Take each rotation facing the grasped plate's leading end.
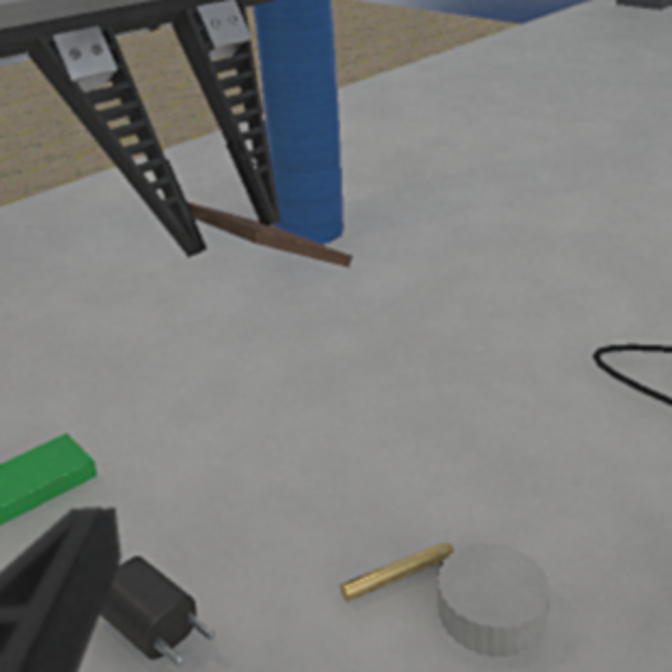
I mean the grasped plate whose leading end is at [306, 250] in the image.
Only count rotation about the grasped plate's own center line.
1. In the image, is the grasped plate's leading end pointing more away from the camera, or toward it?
Toward
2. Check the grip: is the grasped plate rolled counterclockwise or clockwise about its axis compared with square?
Clockwise
